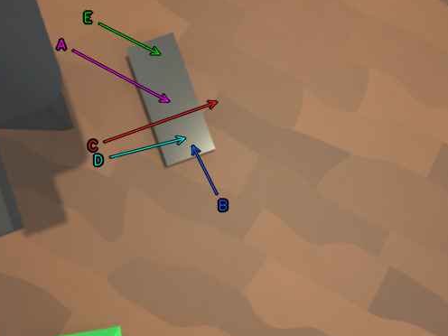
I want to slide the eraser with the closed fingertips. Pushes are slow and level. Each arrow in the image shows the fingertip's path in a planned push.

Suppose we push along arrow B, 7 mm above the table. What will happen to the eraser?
It slides along with almost no turn.
